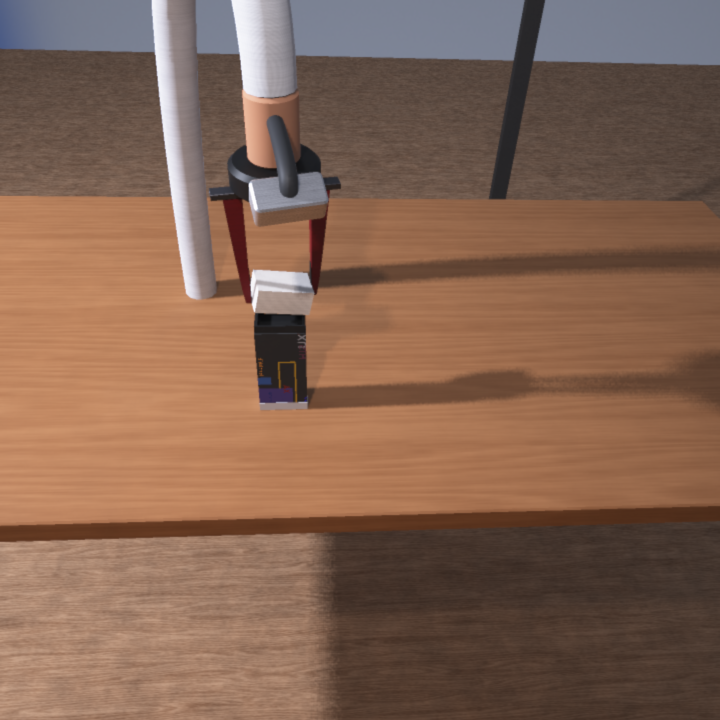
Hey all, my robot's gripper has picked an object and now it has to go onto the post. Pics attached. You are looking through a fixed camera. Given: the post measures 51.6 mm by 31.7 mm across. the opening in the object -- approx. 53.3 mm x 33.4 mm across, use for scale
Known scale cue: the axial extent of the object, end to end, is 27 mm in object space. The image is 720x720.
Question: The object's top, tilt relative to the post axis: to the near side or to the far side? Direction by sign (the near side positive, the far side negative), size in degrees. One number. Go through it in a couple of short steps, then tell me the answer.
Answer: Leading end at (279, 303)
20 mm back along its center line: (282, 287)
If it were straight, that would be at (278, 287)
The difference has a component of 0.0 px to the far side
At about 0.56 px/mm, that's 0.0 / 0.56 = 0.0 mm
Its top leans asin(0.0 / 20) = 0° that way
Answer: 0
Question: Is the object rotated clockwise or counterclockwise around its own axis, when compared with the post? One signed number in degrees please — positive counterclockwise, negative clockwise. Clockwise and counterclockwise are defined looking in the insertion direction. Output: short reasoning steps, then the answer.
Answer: Across its leading end, its midline runs from (251, 302) to (305, 304)
Matched to the post, that would run from (251, 299) to (306, 307)
So it's rolled about 11° counterclockwise
Answer: 11
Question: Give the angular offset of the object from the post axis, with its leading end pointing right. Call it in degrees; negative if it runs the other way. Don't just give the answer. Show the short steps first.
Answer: Leading end at (279, 303)
20 mm back along its center line: (282, 287)
If it were straight, that would be at (278, 287)
The difference has a component of 4.0 px right
At about 1.0 px/mm, that's 4.0 / 1.0 = 4.0 mm
Its top leans asin(4.0 / 20) = 12° that way, so its leading end points left
Answer: -12
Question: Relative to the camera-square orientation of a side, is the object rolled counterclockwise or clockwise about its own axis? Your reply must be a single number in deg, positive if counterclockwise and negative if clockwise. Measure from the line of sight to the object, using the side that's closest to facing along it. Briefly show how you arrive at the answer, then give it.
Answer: Across its leading end, its midline runs from (251, 302) to (305, 304)
Square to the camera, that would run from (251, 297) to (306, 308)
So it's rolled about 16° counterclockwise
Answer: 16
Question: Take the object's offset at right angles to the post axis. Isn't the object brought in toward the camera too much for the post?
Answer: No
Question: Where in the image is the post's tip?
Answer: (279, 316)
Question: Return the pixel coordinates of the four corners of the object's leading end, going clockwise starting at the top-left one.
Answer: (249, 291), (302, 294), (309, 315), (254, 313)
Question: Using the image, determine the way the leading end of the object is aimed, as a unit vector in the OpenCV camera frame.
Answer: [-0.23, 0.76, 0.61]
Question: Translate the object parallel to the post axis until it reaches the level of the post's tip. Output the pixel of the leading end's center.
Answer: (279, 312)
